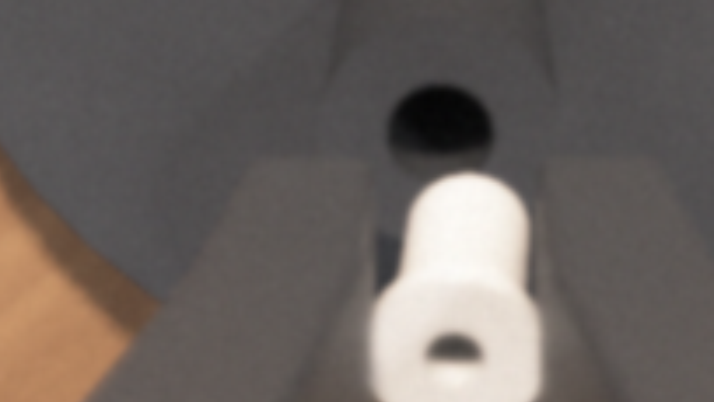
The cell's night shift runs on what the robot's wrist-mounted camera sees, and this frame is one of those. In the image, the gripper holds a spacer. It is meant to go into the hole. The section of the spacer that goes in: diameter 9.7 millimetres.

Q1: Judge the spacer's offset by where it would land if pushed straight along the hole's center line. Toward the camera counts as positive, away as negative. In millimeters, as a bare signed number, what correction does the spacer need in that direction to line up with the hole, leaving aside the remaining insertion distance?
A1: -1.3
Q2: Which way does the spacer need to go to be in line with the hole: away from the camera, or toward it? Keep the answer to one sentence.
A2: It needs to go away from the camera.
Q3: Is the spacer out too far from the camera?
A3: No
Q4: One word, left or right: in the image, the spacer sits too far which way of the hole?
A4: right
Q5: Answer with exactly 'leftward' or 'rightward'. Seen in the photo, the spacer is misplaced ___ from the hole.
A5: rightward
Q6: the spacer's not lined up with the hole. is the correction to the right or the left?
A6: to the left
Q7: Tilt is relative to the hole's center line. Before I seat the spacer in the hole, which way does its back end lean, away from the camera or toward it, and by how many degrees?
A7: Away from the camera, by 4 degrees.
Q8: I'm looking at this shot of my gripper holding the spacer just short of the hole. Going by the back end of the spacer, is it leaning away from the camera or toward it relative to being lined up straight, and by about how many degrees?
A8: Away from the camera, 4°
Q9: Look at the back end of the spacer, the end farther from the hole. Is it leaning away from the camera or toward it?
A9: Away
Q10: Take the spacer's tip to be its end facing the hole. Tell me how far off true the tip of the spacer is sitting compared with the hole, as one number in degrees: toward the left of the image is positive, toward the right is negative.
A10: -3°
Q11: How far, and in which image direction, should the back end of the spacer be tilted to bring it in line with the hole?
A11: 3° to the right
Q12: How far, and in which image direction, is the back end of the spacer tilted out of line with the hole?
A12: 3° to the left
